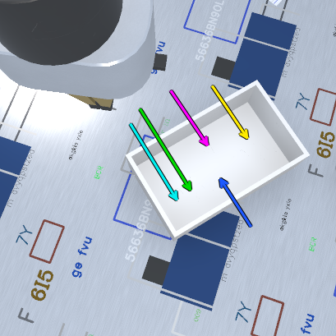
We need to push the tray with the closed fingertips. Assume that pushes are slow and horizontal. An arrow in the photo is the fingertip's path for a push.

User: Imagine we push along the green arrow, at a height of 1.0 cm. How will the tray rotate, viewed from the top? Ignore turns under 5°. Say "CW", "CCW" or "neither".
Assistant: CCW
